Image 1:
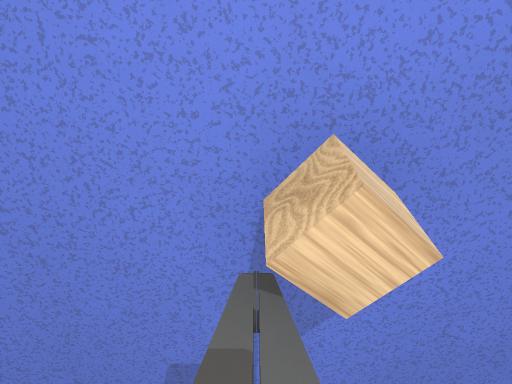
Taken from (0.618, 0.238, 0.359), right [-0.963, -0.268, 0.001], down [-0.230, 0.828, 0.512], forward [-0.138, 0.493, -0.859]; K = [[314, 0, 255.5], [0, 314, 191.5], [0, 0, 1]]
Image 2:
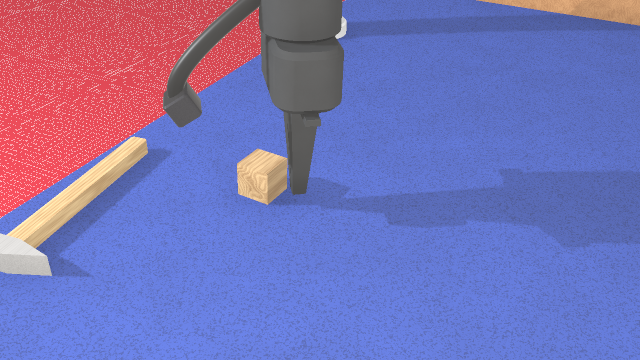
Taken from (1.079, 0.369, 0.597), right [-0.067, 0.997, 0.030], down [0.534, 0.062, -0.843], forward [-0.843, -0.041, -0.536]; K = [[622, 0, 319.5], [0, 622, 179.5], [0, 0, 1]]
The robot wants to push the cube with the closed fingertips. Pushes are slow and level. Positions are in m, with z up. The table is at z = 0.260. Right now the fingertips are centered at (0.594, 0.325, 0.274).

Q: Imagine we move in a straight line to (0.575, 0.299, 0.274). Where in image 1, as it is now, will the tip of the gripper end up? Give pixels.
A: (329, 240)

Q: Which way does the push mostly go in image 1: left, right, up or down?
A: right

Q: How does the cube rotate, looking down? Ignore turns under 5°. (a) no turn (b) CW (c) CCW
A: c

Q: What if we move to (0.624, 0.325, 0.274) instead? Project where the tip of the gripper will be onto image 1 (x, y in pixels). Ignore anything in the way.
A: (177, 266)

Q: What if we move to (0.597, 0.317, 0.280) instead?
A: (252, 277)

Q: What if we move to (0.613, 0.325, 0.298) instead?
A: (195, 330)

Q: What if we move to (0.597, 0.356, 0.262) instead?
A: (230, 307)

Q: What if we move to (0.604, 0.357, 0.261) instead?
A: (214, 304)

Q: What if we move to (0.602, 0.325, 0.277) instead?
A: (234, 285)
